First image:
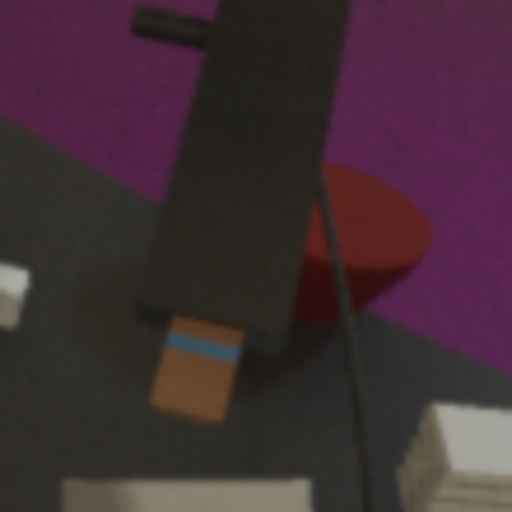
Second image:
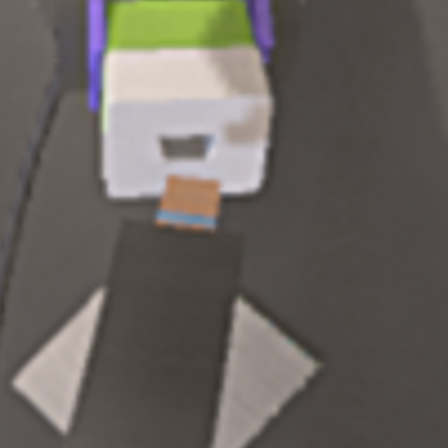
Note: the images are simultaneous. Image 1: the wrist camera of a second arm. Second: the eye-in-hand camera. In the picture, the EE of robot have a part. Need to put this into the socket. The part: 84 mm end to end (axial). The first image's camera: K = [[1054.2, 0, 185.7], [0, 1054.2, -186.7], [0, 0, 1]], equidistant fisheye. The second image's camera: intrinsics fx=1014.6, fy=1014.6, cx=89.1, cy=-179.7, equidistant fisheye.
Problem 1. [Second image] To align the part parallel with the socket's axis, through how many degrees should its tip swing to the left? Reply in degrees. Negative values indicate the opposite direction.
14.4

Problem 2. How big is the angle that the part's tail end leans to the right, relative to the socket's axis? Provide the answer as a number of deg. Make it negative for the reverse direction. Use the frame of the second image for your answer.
-14.4

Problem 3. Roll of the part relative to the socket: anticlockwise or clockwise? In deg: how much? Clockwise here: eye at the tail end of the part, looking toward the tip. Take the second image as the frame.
Unclear from this view: probably between 17.0° clockwise and 12.0° anticlockwise. I'd look again from closer, or from another side.

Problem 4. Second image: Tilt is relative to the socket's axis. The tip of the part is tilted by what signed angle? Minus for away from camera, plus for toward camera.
+3.3°

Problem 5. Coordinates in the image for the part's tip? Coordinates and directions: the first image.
(185, 416)

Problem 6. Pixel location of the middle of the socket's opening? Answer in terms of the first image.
(186, 487)

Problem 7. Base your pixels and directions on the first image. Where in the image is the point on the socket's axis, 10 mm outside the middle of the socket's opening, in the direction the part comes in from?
(186, 387)

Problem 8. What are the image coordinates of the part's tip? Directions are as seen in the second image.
(194, 186)

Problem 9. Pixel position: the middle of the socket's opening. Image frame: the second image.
(187, 148)

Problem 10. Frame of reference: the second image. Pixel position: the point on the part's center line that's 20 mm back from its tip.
(168, 314)

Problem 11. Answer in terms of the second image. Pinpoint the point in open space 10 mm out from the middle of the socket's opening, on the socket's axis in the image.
(195, 202)

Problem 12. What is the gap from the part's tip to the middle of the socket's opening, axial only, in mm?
7.1

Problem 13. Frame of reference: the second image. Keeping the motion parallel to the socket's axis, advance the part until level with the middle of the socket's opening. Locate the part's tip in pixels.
(188, 149)

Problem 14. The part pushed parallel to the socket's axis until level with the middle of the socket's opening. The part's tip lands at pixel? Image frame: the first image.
(184, 487)
